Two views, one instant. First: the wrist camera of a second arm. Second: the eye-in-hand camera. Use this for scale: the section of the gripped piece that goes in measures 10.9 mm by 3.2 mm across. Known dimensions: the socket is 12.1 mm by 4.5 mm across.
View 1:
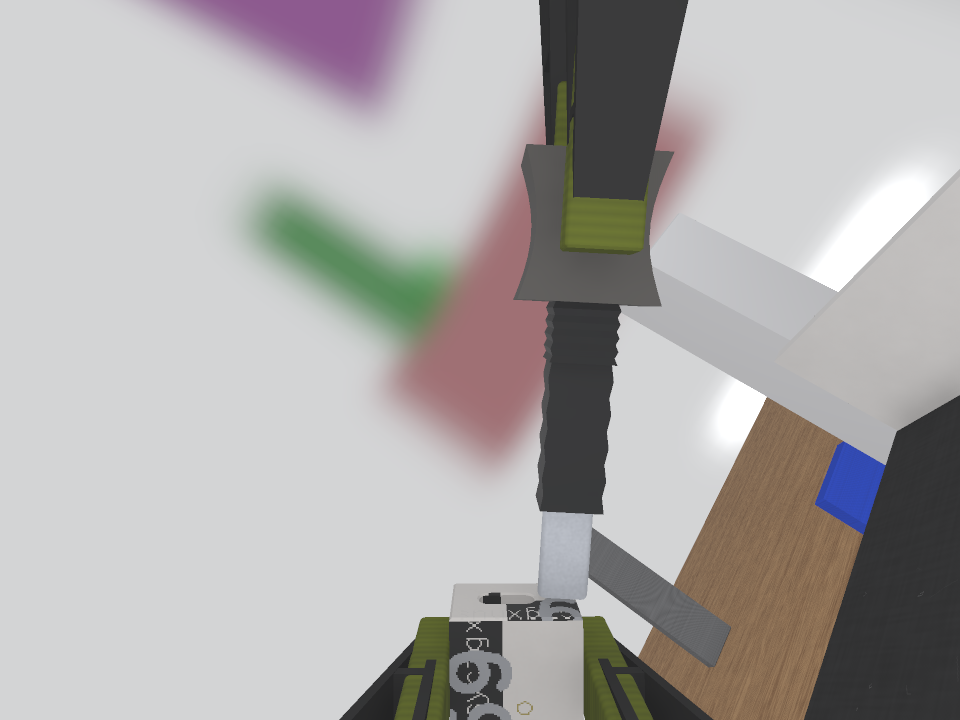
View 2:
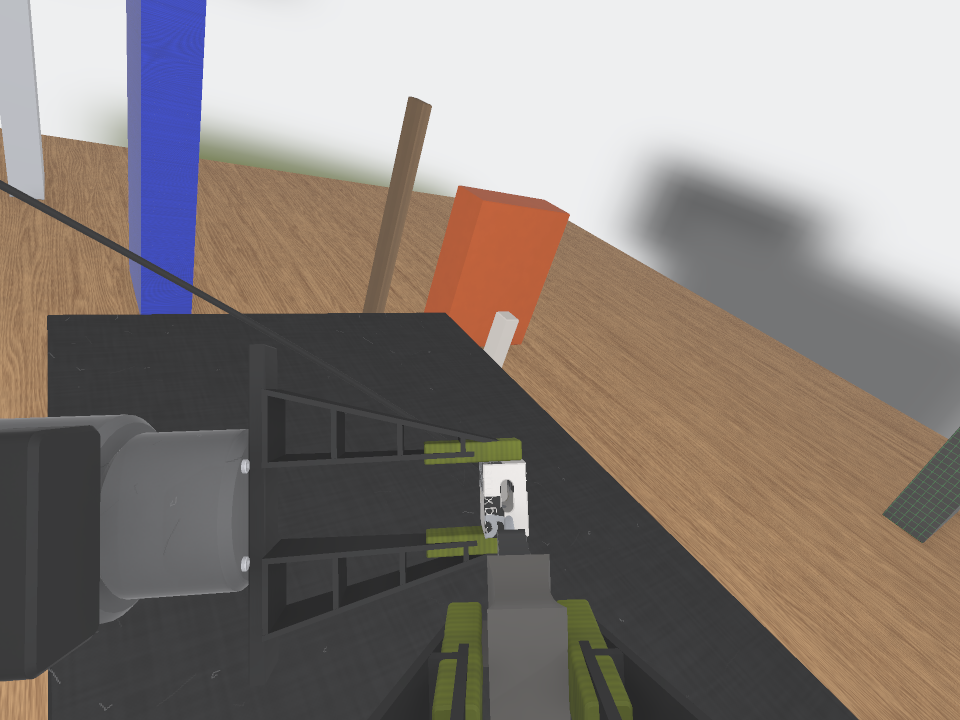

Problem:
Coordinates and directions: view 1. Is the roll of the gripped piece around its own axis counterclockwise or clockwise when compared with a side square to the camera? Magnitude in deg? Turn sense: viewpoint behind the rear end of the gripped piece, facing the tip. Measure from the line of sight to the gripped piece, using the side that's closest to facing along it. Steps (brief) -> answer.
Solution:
Across its tip, its midline runs from x=538, y=593 to x=585, y=596
Square to the camera, that would run from x=538, y=591 to x=585, y=598
So it's rolled about 10° counterclockwise
Final answer: 10° counterclockwise
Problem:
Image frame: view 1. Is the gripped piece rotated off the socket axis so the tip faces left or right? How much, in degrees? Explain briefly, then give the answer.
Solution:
Tip at x=561, y=595
50 mm back along its center line: x=577, y=369
If it were straight, that would be at x=560, y=367
The difference has a component of 16.0 px right
At about 4.72 px/mm, that's 16.0 / 4.72 = 3.4 mm
Its rear end leans asin(3.4 / 50) = 4° that way, so its tip points left
Final answer: 4° left
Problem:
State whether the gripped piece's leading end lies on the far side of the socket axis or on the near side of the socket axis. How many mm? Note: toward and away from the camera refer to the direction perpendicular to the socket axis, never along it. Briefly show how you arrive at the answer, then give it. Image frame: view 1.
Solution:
View 1: tip at x=561, y=595, socket at x=506, y=598
View 2: tip at x=508, y=529, socket at x=507, y=496
Let g be the gap along the axis, d the offset away from view 1's camera, and s the offset to the right in view 1
s ≈ 12.1 mm
In view 1 it looks 0.7 mm out along the axis: 0.9 g + 0.43 d - 0.02 s = 0.7
In view 2 it looks -5.7 mm across the axis (right is positive): 0.83 d - 0.56 s = -5.7
Solving: g = 0.4 mm, d = 1.3 mm
Final answer: 1.3 mm to the far side
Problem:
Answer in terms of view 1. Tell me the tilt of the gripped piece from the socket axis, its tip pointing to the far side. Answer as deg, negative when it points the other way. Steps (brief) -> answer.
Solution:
If it were straight, the gripped piece would be seen about 65° from end-on
It's seen about 61° from end-on
Its rear end leans 65 - 61 = 4° to the near side, so its tip points to the far side
Final answer: 4
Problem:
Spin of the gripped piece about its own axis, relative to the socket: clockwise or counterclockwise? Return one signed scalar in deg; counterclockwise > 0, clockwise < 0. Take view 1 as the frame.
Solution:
0
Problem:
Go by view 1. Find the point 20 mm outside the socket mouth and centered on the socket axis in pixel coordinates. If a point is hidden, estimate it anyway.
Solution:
x=505, y=507
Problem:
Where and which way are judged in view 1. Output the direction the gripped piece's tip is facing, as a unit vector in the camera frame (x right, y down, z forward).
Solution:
[-0.05, 0.99, 0.09]
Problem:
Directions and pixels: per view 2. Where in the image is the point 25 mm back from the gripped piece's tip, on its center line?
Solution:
x=512, y=554
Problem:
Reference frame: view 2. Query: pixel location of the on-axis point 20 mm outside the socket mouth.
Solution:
x=513, y=507
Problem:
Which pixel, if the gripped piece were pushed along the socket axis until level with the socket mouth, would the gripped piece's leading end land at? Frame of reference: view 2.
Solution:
x=508, y=529
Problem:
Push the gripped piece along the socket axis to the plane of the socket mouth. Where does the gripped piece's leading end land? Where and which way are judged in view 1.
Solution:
x=561, y=597
